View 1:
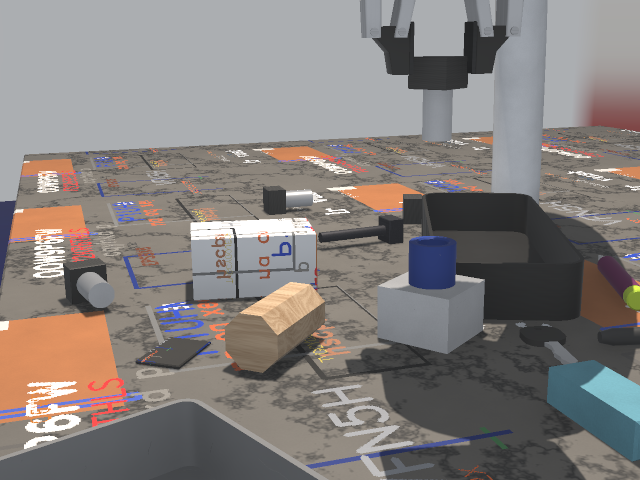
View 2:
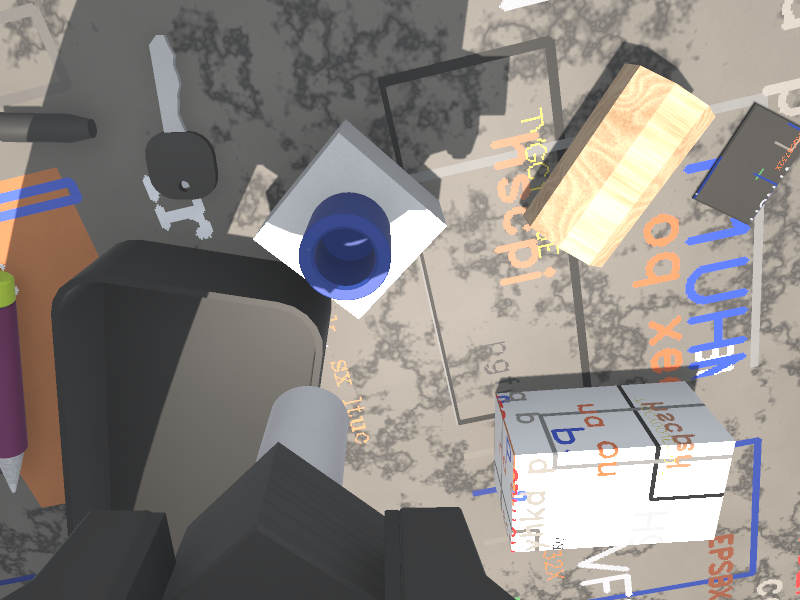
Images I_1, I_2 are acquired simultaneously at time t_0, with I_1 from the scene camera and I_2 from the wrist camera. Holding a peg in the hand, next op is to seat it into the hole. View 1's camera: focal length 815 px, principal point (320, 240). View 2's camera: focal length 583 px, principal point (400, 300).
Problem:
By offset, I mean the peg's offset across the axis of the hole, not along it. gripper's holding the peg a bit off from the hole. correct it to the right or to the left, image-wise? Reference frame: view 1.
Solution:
to the left

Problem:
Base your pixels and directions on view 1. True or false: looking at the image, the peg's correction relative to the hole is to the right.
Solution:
False

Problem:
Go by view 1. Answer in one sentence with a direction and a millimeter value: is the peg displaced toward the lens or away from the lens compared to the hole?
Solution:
It is displaced 16 mm away from the lens.

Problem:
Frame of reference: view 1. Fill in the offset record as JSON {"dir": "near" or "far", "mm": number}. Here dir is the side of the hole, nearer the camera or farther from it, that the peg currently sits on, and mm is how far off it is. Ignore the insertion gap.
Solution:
{"dir": "far", "mm": 16}

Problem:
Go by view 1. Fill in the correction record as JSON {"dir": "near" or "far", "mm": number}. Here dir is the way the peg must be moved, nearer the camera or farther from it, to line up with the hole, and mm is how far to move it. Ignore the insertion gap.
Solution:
{"dir": "near", "mm": 16}
